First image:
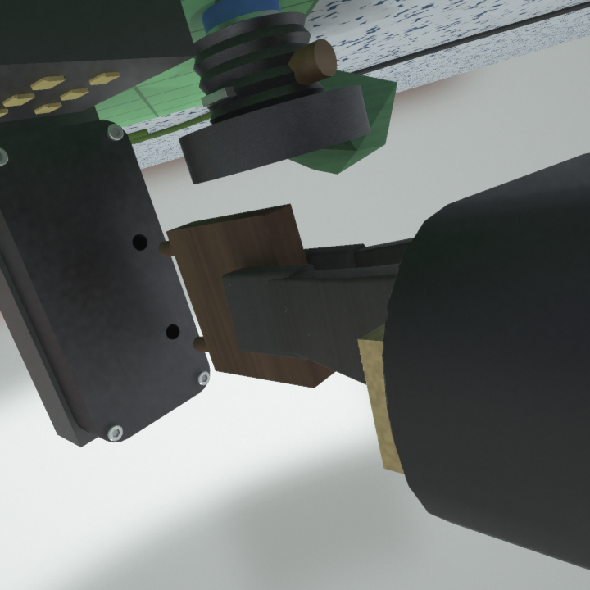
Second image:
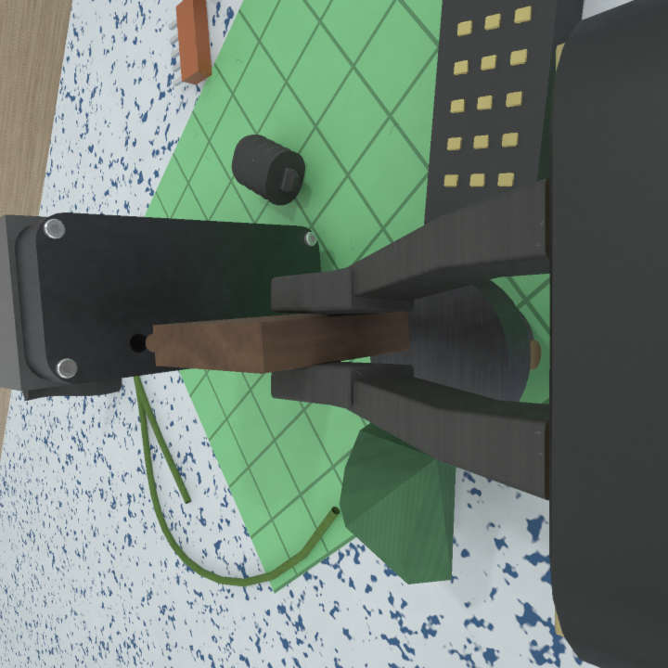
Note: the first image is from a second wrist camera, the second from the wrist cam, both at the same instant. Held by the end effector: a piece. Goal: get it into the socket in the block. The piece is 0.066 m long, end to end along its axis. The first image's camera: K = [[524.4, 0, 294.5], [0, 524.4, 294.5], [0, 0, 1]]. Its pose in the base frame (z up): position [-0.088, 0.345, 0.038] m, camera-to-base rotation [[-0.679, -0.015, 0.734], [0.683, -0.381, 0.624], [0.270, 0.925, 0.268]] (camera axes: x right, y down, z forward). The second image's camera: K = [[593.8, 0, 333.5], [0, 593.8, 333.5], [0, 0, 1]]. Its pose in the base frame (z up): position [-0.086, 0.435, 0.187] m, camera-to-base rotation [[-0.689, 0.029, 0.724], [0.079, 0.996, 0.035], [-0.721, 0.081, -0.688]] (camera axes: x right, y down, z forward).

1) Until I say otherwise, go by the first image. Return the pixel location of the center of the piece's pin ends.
[182, 297]

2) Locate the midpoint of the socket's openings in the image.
[156, 288]

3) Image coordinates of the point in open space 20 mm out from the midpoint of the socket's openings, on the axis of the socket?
[183, 288]

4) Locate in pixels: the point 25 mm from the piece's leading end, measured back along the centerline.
[221, 297]

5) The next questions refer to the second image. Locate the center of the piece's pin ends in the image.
[206, 337]

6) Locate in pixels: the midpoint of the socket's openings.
[189, 338]

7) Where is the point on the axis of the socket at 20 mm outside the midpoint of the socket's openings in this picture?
[220, 338]

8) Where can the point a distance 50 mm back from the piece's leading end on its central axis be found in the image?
[304, 337]

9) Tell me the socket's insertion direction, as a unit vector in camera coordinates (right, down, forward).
[-0.69, 0.01, 0.72]

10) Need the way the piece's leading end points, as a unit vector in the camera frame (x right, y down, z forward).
[-0.70, 0.00, 0.72]

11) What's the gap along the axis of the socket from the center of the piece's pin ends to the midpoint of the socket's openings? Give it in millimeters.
17.6 mm

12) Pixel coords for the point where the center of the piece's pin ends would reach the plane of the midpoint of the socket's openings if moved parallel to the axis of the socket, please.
[180, 337]

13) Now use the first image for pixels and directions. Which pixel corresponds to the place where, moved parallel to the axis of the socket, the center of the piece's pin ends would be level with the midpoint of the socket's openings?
[158, 297]

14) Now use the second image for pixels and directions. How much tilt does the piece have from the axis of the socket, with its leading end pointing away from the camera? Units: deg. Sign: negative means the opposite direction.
-0.4

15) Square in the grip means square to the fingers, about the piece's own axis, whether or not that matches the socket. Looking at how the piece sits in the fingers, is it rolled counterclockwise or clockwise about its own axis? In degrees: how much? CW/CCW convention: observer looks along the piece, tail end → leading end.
Counterclockwise, 5.1 deg

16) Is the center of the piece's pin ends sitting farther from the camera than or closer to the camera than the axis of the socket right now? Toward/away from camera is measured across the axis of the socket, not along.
Closer

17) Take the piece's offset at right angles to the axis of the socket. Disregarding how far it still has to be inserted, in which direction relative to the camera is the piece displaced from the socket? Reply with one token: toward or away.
toward
